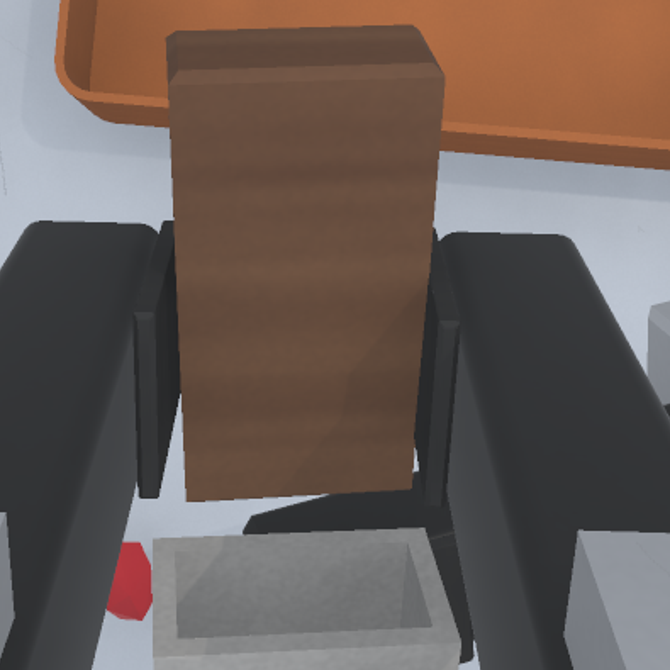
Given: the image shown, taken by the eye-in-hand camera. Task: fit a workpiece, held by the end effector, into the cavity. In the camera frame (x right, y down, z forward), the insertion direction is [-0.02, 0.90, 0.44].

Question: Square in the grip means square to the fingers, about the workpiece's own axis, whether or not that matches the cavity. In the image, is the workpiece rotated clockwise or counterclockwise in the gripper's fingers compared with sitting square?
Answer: counterclockwise

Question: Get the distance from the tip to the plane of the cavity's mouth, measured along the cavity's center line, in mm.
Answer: 7.6

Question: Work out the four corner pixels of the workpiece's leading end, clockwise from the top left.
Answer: (191, 444), (385, 433), (400, 490), (194, 502)

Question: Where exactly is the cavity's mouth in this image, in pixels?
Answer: (298, 587)

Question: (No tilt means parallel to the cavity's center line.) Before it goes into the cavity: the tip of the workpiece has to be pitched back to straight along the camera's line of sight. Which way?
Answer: Toward the lens

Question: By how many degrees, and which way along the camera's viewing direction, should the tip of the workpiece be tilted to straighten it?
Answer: 5.1° toward the camera

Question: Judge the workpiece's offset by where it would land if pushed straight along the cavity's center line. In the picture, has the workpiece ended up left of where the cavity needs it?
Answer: Yes

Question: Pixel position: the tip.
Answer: (293, 466)

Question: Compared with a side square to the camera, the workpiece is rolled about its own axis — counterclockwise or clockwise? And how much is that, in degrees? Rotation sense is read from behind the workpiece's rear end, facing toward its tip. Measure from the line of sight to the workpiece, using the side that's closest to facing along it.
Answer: 6.7° counterclockwise

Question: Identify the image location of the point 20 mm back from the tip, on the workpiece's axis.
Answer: (296, 288)

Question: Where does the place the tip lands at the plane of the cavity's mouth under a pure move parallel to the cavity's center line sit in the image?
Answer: (291, 530)

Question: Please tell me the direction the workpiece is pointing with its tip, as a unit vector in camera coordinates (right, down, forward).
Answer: [0.00, 0.85, 0.52]

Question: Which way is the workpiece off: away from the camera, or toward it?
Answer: away

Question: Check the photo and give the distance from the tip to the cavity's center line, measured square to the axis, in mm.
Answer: 8.4
